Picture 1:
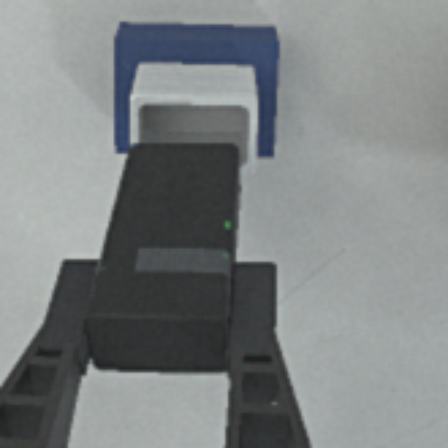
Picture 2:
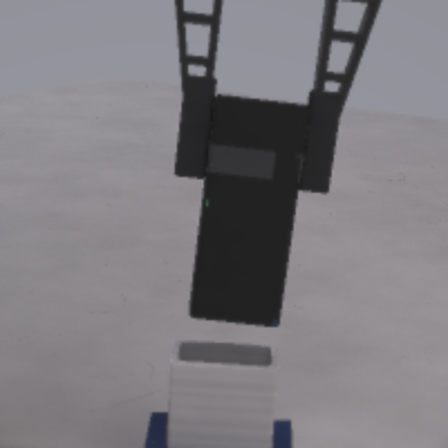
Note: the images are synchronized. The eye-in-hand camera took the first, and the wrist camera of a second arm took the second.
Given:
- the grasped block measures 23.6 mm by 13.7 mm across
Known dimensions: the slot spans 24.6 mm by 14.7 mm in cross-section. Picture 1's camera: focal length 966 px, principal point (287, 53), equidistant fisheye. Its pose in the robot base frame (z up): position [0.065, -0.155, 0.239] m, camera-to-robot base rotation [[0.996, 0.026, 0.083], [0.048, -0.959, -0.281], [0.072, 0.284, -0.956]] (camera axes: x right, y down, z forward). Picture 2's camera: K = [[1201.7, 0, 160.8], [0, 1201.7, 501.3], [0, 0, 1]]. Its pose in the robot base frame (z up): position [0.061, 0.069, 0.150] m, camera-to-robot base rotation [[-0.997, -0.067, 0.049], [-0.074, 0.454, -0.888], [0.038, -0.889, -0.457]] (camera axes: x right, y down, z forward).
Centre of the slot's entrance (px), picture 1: (193, 135)
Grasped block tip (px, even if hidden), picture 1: (185, 169)
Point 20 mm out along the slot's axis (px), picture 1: (191, 171)
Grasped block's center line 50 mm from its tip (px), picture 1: (159, 325)
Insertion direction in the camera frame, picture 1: [-0.07, -0.28, 0.96]
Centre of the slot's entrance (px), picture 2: (225, 353)
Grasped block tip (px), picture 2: (233, 319)
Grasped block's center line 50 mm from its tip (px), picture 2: (259, 122)
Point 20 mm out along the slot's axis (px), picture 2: (229, 280)
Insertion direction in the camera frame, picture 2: [-0.04, 0.89, 0.46]
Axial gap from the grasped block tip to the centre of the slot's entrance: 8 mm
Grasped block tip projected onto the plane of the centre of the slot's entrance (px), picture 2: (231, 348)
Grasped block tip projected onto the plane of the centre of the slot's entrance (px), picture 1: (186, 154)
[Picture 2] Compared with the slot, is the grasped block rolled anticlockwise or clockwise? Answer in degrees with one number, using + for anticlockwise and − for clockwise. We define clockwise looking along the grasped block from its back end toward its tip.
3
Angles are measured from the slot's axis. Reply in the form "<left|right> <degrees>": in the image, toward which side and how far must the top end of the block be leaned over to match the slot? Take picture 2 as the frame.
left 4
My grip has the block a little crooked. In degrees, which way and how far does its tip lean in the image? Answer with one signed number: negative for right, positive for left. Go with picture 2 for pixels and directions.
4°
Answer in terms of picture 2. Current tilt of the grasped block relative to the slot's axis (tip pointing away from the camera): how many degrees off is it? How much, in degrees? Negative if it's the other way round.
-10
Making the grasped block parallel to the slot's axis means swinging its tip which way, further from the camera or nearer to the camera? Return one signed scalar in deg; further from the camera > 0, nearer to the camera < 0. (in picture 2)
10
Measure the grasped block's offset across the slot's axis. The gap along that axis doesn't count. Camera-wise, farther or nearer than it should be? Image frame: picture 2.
Farther
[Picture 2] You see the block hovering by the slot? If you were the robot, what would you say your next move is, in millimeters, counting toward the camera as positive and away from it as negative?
+5 mm
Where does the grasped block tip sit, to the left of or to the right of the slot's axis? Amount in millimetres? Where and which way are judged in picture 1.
Left, 1 mm
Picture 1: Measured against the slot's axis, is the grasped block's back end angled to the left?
Yes
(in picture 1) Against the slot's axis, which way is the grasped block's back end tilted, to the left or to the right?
Left
